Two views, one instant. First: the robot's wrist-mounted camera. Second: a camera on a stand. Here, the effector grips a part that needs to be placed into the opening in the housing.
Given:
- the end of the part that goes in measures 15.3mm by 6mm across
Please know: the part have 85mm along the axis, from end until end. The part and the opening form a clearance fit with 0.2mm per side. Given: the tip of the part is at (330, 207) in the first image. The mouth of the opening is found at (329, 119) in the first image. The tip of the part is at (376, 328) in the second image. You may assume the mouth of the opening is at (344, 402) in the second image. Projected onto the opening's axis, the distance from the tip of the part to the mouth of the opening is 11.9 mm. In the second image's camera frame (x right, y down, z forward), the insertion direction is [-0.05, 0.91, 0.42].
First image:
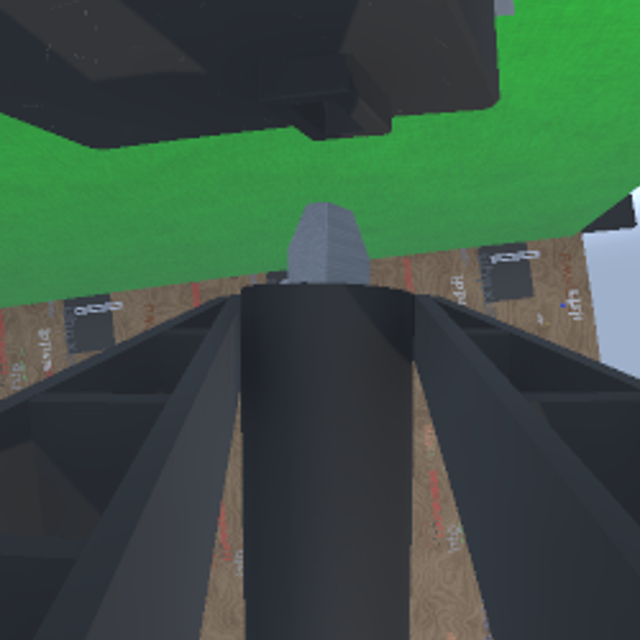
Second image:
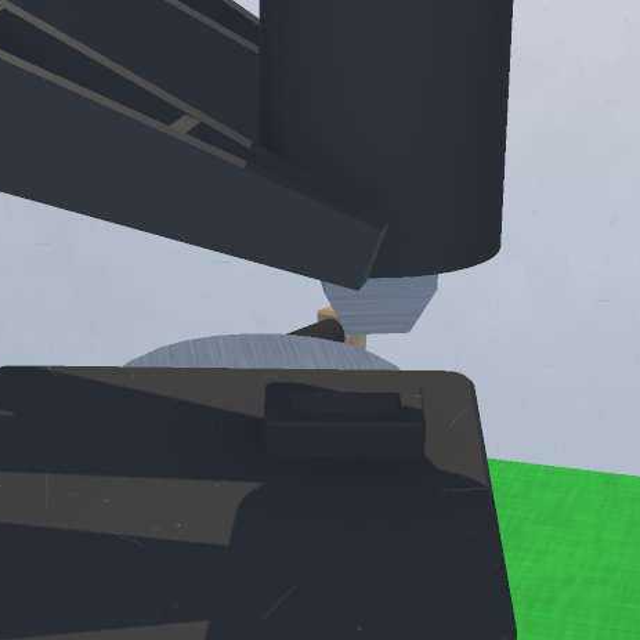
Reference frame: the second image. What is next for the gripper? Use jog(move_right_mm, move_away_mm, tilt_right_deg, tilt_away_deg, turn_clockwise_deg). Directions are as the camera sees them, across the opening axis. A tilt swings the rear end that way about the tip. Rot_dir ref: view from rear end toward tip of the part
jog(-4.2, 1.2, 0, 0, 7)
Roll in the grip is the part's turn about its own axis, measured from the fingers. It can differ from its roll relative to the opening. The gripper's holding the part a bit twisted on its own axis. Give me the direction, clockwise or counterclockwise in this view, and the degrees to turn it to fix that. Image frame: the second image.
Clockwise, 27°
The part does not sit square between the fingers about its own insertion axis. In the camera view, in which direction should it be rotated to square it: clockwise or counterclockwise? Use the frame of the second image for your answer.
Clockwise
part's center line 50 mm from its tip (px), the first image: (330, 558)
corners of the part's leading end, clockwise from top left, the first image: (306, 203), (328, 201), (353, 211), (332, 213)
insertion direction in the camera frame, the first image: [-0.01, -1.00, 0.04]
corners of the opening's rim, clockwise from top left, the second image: (288, 391), (399, 392), (401, 413), (287, 412)
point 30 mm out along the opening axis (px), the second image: (349, 200)
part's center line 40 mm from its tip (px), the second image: (385, 43)
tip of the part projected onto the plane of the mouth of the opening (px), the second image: (374, 406)
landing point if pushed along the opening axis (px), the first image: (329, 127)
